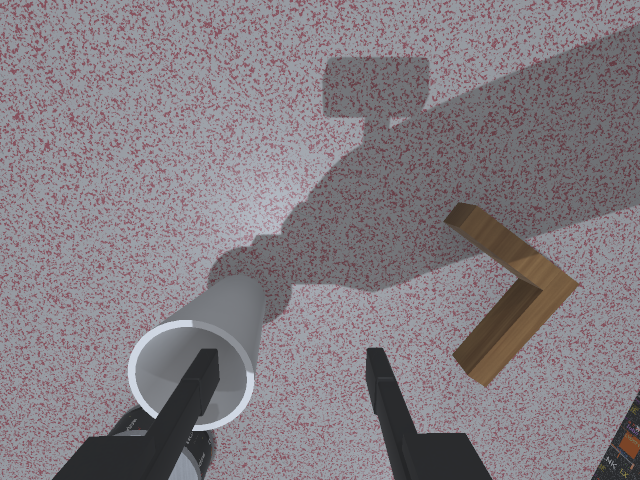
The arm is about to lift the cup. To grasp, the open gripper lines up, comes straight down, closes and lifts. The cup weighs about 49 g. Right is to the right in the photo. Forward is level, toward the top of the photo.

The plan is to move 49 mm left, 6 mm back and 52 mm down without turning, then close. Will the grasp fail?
No

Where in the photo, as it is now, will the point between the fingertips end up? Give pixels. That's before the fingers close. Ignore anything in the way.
(219, 323)
